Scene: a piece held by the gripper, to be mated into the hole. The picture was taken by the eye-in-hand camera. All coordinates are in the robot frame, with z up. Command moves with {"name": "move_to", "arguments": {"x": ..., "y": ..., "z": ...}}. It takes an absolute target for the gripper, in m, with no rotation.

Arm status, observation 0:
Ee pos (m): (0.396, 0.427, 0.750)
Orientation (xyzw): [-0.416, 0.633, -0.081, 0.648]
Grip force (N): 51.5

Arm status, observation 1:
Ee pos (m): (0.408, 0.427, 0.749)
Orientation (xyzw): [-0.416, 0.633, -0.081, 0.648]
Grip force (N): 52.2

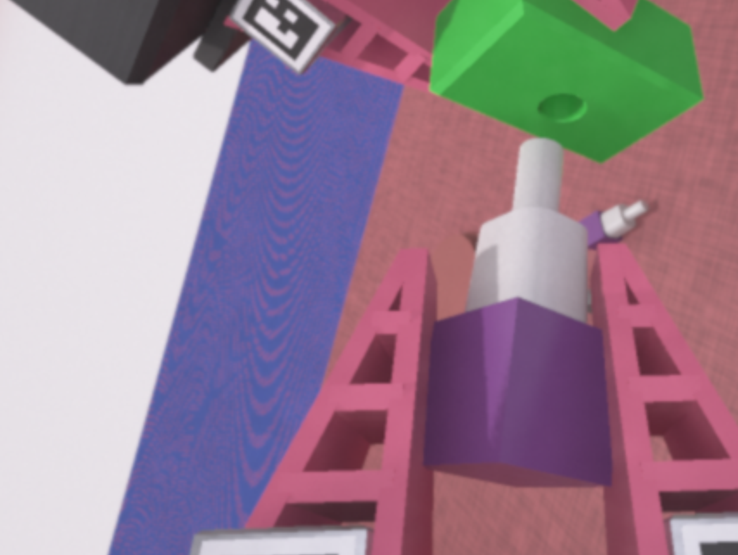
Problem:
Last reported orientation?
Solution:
[-0.416, 0.633, -0.081, 0.648]
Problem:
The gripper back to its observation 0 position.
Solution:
{"name": "move_to", "arguments": {"x": 0.396, "y": 0.427, "z": 0.750}}
